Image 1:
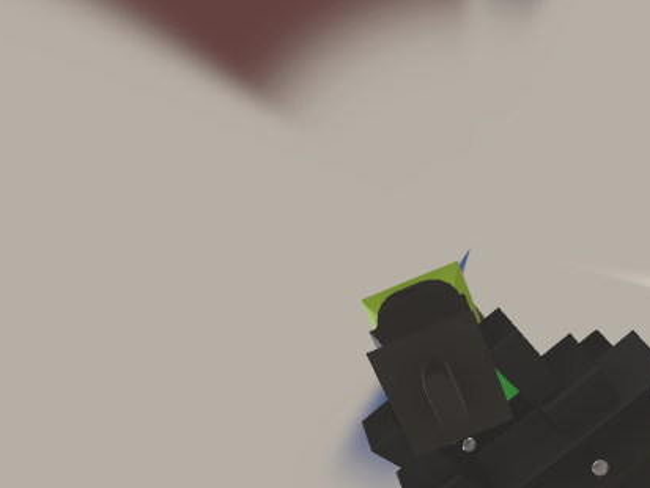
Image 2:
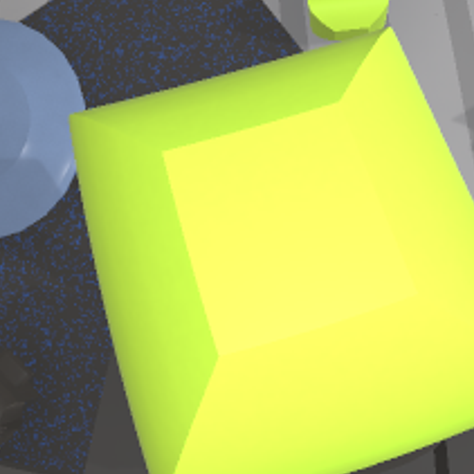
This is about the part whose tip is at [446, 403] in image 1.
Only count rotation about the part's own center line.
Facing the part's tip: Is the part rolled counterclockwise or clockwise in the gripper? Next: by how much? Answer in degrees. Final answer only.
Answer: Clockwise, 19°
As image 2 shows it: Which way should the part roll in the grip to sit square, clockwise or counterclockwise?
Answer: Clockwise
